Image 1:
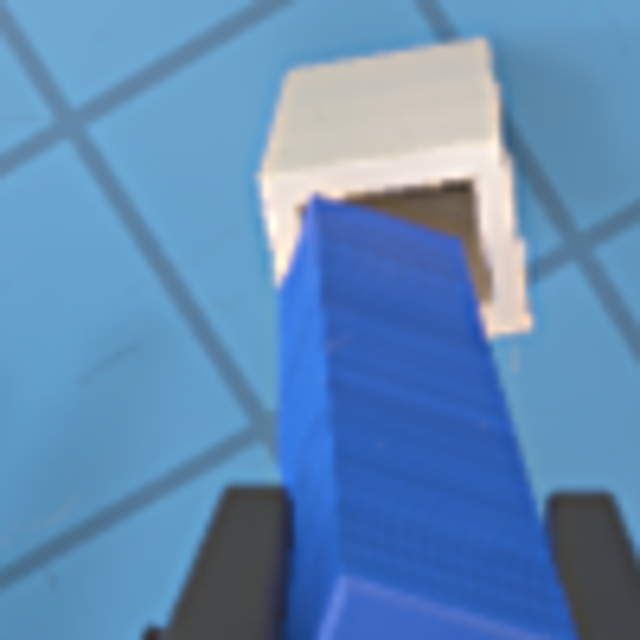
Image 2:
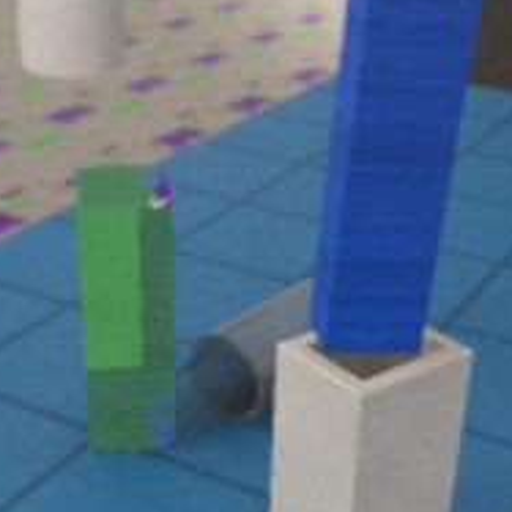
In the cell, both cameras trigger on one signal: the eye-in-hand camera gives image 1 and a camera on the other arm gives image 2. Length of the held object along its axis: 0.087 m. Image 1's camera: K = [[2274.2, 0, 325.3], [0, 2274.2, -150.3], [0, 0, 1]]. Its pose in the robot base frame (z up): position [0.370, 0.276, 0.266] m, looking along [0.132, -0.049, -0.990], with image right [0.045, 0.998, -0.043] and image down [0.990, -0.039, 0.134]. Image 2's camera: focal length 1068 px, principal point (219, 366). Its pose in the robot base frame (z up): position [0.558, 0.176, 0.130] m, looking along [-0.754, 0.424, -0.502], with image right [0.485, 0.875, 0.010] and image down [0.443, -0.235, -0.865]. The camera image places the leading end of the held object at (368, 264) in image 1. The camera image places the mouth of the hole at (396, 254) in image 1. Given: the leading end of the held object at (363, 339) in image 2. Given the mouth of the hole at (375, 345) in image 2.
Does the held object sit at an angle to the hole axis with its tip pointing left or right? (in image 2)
left
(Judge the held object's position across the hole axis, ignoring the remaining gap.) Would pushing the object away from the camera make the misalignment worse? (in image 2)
No
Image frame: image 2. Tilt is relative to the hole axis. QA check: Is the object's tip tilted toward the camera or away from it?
The tip is tilted 2.9° toward the camera.
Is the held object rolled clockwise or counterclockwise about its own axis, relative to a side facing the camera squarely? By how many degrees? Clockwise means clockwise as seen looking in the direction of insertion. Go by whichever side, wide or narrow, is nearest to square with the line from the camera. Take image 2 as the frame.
18.2° counterclockwise
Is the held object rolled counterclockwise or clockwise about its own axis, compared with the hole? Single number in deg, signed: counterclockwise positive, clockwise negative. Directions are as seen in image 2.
-28.7
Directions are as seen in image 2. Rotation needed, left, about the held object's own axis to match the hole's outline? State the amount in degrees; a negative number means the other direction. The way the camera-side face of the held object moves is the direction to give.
-28.7
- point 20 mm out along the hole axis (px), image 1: (393, 322)
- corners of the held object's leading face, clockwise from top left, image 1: (315, 196), (452, 240), (419, 332), (284, 289)
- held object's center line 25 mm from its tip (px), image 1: (380, 351)
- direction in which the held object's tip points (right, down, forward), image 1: [-0.03, -0.12, 0.99]
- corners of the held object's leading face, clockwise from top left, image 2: (312, 325), (397, 325), (415, 353), (326, 353)
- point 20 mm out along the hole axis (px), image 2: (386, 229)
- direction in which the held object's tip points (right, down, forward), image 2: [-0.07, 0.88, 0.46]
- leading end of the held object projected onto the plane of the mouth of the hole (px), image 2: (362, 350)
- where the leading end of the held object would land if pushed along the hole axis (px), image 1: (368, 258)
